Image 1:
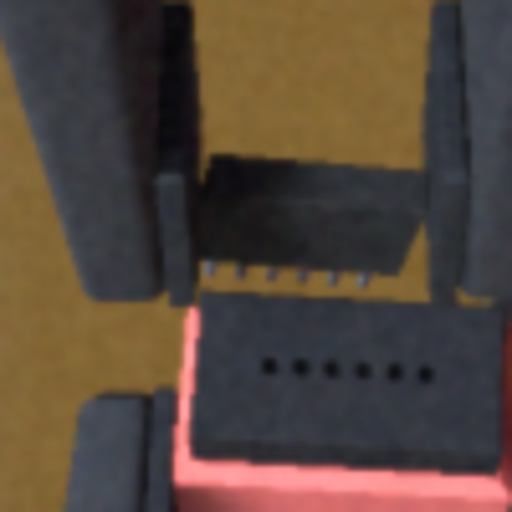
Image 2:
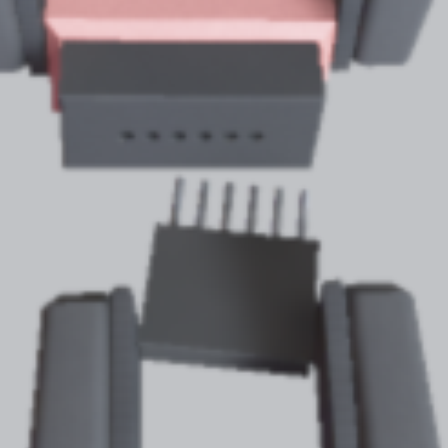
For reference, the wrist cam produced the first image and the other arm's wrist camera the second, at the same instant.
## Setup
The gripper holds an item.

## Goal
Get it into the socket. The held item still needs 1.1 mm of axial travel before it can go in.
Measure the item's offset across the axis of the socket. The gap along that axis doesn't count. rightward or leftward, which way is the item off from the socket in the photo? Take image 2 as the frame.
rightward

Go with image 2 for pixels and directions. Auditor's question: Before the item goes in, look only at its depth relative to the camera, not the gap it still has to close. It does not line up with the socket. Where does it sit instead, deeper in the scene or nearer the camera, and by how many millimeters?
Deeper in the scene, 8 mm

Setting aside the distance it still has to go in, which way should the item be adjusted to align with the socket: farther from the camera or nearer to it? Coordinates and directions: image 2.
Nearer

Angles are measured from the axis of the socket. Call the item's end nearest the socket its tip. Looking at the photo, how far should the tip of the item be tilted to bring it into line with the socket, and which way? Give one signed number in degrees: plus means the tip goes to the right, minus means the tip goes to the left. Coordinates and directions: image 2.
-7.8°

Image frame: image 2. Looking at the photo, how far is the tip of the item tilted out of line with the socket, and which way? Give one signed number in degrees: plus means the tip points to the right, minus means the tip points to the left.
7.8°

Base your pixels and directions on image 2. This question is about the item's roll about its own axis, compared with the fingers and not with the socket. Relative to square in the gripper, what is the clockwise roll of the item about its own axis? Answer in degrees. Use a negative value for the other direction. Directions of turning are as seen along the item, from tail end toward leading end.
2.0

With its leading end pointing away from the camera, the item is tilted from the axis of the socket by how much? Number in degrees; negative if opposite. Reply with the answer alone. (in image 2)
0.6
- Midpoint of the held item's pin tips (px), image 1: (286, 277)
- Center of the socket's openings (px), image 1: (349, 369)
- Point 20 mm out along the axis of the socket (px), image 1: (355, 277)
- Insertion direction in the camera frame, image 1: [-0.04, 0.42, 0.91]
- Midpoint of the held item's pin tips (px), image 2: (242, 186)
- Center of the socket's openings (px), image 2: (190, 136)
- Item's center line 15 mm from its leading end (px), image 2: (228, 320)
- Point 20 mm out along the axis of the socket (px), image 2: (195, 325)
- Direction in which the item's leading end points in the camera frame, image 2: [0.11, -0.76, 0.64]
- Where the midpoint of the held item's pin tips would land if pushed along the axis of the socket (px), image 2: (242, 177)
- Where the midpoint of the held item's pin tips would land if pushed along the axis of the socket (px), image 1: (286, 282)

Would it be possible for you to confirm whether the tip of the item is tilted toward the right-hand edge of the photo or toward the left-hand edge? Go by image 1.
It is tilted toward the left-hand edge.

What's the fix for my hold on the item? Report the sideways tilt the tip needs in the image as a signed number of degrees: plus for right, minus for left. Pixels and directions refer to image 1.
7.8°
